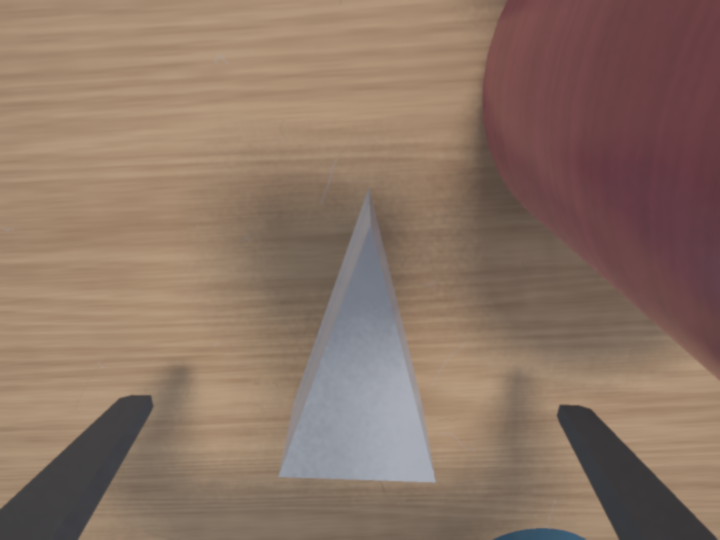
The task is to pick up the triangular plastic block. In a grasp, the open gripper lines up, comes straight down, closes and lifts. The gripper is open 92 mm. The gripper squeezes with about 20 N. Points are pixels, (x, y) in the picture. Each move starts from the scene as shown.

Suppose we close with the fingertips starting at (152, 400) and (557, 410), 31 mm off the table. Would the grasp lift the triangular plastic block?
No

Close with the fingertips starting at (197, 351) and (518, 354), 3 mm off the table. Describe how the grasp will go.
It's held firmly, and lifts cleanly.

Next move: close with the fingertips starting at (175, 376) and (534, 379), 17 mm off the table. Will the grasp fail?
No

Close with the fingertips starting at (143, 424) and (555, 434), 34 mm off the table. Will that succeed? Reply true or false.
false

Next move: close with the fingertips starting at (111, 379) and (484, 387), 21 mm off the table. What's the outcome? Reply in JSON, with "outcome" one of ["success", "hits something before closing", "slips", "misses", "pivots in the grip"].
{"outcome": "success"}

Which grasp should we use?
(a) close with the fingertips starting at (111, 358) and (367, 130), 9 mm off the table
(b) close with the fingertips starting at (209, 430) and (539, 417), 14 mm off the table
(b)
